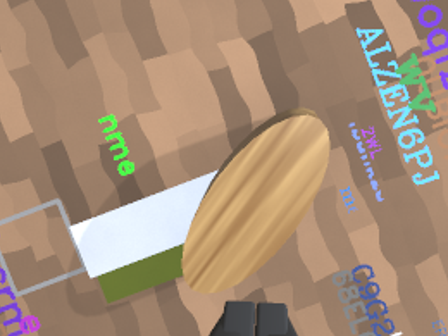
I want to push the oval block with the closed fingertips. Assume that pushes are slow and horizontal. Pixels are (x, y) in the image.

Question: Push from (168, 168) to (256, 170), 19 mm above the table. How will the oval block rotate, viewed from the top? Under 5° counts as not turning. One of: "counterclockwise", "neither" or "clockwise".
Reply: clockwise
